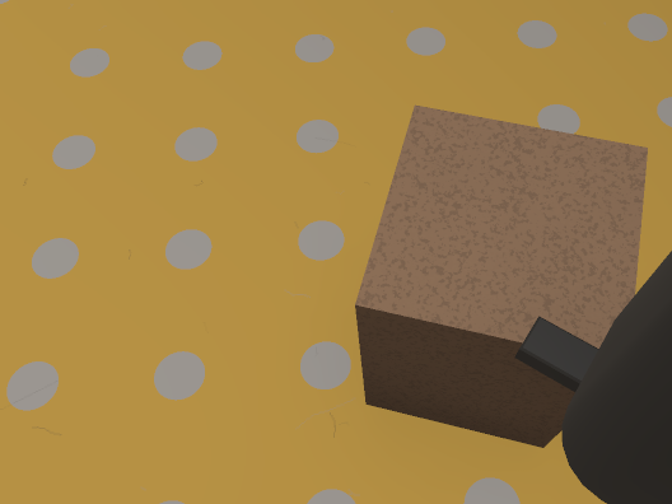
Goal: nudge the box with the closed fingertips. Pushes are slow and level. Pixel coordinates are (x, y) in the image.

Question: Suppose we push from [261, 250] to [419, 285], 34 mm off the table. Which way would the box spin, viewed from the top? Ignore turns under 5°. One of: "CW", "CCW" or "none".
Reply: none
